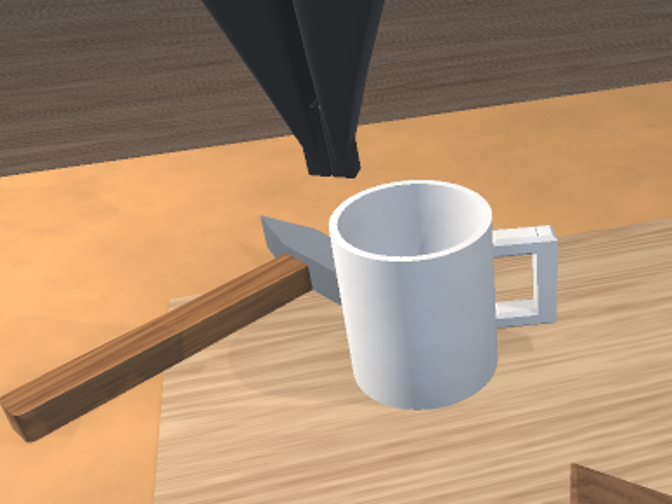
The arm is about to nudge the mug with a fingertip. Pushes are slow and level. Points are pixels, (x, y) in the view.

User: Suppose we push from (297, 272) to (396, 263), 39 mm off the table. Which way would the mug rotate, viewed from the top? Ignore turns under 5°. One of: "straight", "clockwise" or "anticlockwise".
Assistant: clockwise
